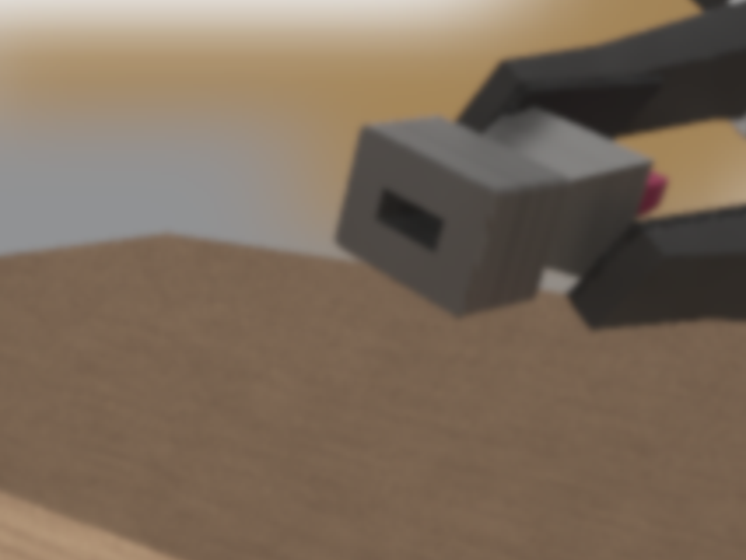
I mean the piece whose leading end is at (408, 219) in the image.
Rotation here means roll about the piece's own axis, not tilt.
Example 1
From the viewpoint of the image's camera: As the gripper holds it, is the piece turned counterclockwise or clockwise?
Counterclockwise
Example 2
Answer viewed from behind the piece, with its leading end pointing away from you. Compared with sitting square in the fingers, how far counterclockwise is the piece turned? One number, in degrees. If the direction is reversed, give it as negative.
-24
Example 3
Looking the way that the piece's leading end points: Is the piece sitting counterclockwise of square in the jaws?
No
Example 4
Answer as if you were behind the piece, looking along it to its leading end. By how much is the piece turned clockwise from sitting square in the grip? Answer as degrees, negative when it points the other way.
24
